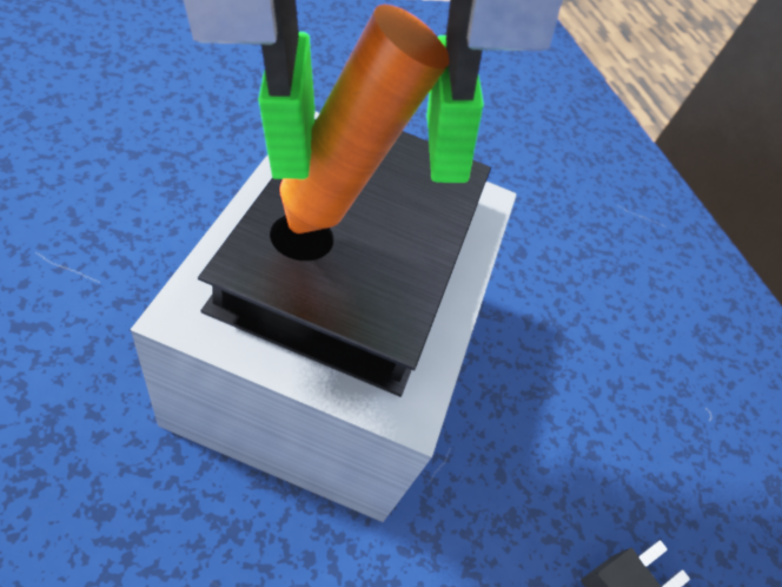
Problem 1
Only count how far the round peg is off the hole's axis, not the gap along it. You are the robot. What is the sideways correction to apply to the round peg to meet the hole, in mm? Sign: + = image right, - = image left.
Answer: +2 mm
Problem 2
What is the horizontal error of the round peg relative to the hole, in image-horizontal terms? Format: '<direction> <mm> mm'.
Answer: left 2 mm
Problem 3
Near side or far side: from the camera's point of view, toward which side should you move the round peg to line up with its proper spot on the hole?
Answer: Far side
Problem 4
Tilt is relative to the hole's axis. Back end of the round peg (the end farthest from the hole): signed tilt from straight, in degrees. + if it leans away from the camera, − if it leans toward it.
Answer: 2°
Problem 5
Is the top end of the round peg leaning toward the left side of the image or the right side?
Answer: Right side
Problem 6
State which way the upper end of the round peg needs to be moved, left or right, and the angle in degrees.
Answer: Left, 18 degrees
